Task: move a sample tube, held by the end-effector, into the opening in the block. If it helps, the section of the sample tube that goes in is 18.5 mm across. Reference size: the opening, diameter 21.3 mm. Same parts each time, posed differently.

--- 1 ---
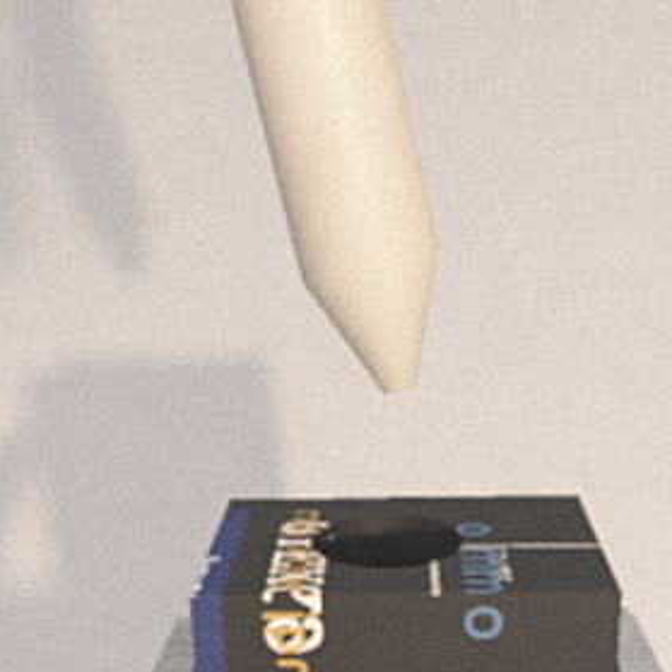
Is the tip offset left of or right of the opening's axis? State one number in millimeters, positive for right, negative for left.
+2.0
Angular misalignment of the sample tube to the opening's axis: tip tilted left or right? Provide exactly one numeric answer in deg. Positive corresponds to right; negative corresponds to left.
+13
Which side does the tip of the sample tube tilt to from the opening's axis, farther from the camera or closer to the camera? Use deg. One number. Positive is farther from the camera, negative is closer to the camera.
-4
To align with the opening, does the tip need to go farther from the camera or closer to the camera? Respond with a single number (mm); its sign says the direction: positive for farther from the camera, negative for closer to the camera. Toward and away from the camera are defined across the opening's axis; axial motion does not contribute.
-2.9
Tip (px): (399, 388)
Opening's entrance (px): (386, 540)
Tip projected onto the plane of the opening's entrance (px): (401, 532)
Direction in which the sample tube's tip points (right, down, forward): [0.24, 0.93, 0.29]

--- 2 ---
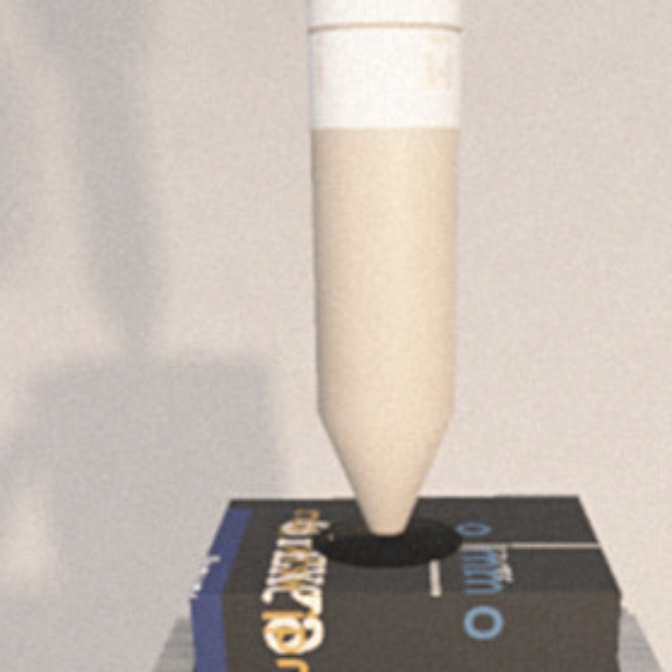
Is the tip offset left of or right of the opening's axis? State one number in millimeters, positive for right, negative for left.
0.0
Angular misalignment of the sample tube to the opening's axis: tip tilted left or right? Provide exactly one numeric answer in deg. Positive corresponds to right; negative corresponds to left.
-1
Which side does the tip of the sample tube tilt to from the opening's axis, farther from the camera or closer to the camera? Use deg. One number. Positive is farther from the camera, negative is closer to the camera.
-3
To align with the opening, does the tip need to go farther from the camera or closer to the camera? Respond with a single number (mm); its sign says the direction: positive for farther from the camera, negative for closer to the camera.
+0.2
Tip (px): (386, 528)
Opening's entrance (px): (386, 540)
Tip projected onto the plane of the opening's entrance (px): (386, 540)
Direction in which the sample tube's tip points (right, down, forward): [0.01, 0.94, 0.34]

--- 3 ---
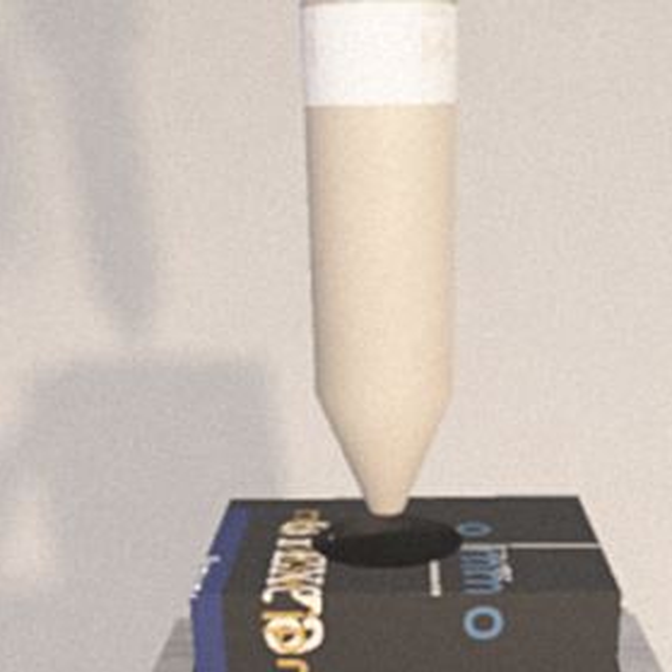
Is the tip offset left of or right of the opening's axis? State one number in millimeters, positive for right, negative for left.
0.0
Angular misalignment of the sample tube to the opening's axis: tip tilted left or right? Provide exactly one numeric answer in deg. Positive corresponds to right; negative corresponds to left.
0
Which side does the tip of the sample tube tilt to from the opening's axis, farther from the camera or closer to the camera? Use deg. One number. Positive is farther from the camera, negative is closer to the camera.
0
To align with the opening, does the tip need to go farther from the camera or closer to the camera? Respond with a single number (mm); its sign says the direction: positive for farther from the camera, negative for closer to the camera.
0.0
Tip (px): (386, 509)
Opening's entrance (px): (386, 540)
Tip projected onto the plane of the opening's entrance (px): (386, 540)
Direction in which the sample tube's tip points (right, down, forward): [0.02, 0.93, 0.38]

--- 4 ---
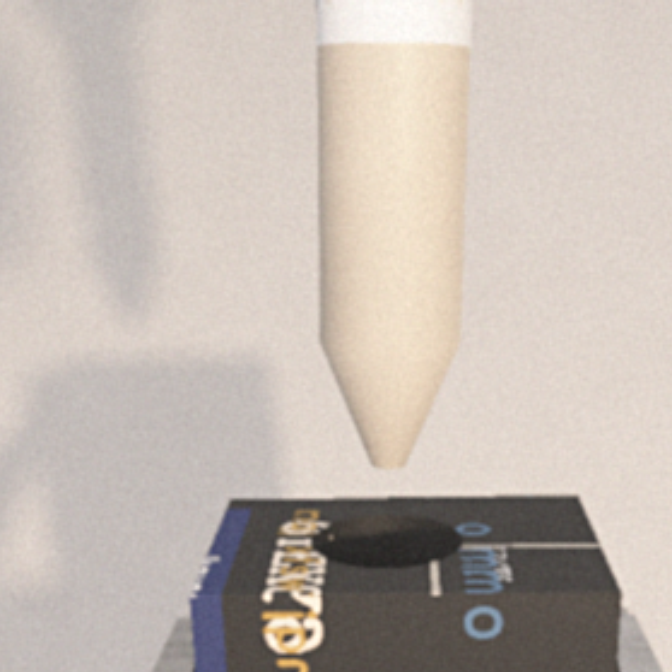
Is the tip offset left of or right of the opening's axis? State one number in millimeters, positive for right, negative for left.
+0.4
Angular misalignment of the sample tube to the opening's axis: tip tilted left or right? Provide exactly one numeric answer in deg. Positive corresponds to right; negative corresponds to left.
-1
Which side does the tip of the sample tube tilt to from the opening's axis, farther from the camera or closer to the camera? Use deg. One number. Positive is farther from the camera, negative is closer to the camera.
-2
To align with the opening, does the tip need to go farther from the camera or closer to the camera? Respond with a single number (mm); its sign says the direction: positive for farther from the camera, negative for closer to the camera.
-0.3
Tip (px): (388, 464)
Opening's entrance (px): (386, 540)
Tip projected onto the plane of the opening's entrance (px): (389, 539)
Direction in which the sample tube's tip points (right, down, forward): [-0.01, 0.94, 0.35]

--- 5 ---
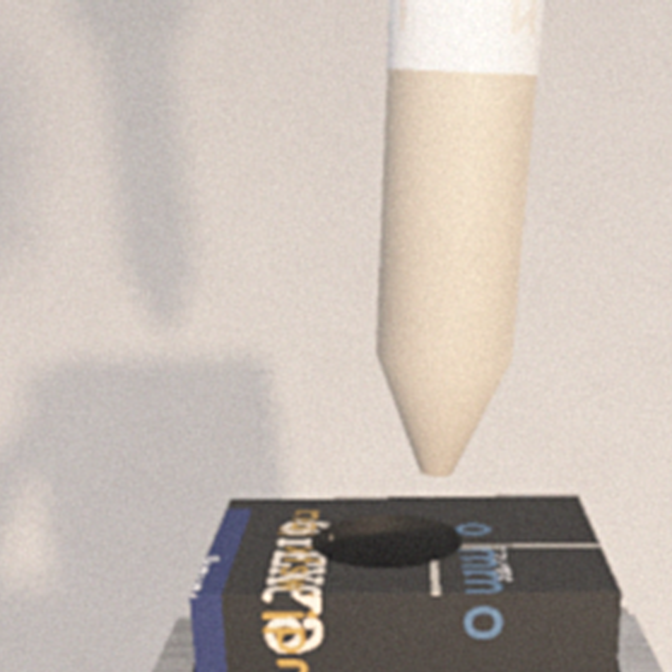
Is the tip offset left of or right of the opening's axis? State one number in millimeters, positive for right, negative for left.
+7.0
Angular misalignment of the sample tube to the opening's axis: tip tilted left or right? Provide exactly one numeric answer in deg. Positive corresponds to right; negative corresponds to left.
-3
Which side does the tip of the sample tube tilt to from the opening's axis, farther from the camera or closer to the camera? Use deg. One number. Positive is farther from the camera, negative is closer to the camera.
+1
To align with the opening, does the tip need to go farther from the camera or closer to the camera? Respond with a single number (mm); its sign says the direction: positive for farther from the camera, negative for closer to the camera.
-5.4
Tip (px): (436, 471)
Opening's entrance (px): (386, 540)
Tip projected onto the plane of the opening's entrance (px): (436, 526)
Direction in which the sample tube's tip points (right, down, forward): [-0.04, 0.92, 0.40]

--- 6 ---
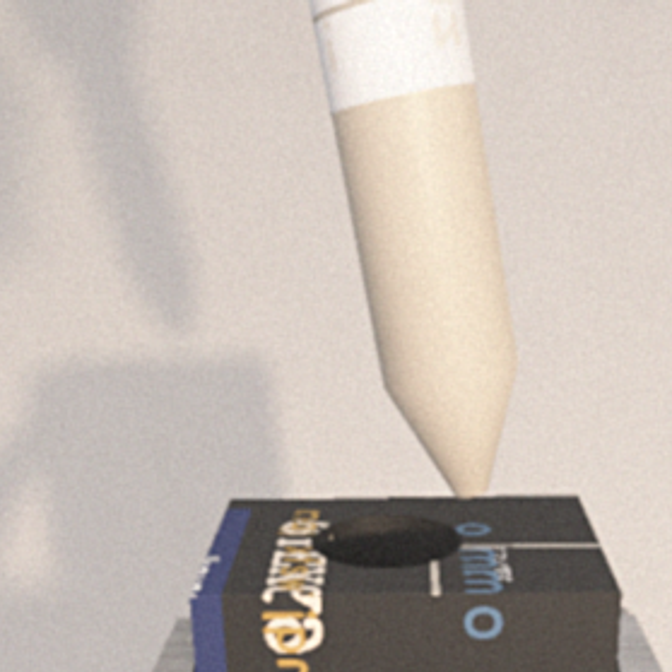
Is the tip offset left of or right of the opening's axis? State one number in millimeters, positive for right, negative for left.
+11.7
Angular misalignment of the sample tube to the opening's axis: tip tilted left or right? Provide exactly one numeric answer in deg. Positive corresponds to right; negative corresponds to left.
+10
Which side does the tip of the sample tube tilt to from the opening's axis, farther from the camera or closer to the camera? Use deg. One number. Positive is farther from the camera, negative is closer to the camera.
-4
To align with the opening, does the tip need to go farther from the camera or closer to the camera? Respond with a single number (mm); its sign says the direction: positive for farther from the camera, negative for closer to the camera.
-3.1
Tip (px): (471, 492)
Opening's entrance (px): (386, 540)
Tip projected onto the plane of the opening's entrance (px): (470, 532)
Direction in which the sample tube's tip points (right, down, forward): [0.19, 0.93, 0.30]
